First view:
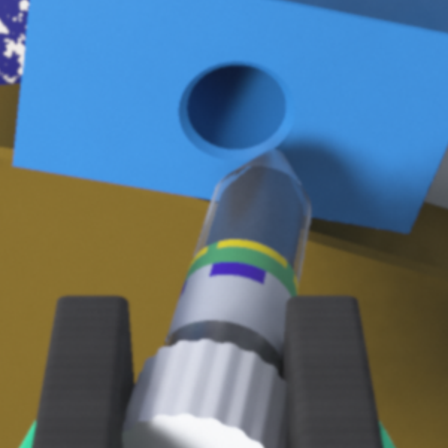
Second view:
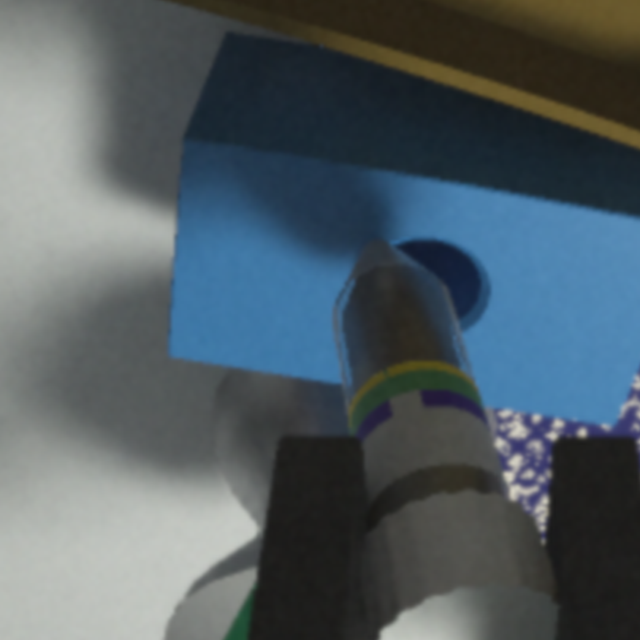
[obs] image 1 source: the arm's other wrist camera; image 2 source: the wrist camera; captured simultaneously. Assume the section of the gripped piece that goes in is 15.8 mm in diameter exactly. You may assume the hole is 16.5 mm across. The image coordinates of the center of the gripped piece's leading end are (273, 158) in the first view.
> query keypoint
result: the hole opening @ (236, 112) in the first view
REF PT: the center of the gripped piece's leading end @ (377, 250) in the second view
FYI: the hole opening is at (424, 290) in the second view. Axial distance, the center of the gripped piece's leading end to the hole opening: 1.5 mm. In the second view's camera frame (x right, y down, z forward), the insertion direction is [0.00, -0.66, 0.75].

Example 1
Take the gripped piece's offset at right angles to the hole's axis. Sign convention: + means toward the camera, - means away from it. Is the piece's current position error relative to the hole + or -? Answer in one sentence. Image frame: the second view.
The error is +.

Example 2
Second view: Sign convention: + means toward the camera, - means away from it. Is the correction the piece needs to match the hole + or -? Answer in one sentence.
The correction is -.

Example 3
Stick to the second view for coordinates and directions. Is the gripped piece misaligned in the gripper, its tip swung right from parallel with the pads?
No

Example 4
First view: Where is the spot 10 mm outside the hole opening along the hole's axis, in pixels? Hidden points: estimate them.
(238, 146)

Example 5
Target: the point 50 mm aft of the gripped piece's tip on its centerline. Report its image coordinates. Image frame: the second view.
(441, 521)

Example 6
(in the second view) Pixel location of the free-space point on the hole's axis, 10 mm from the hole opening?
(422, 334)

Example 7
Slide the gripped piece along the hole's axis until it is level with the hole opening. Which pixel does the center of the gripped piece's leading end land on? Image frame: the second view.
(378, 244)

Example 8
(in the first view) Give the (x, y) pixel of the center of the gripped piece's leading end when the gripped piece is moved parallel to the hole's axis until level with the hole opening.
(273, 153)

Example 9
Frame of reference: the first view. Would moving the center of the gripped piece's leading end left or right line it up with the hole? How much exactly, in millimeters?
Left, 5.6 mm

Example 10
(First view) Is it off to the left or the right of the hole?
right
